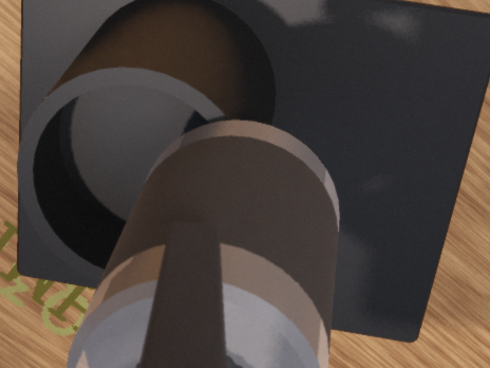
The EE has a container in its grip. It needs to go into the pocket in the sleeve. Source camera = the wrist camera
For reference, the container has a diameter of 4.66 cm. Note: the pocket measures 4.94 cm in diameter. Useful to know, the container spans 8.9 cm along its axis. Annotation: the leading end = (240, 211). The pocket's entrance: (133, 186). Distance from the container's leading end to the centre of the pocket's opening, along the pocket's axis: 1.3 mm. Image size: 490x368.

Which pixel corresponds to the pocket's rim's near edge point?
(164, 92)
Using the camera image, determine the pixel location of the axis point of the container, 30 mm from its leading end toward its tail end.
(224, 272)
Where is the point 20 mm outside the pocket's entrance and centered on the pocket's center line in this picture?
(115, 222)
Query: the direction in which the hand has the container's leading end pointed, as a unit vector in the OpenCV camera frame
[0.15, -0.54, 0.83]
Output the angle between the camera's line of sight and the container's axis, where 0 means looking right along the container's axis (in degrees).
26°
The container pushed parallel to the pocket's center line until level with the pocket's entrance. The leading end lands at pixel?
(241, 209)
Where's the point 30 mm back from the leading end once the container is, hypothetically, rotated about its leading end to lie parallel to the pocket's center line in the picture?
(224, 272)
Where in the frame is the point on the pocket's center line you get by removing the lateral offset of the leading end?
(132, 188)
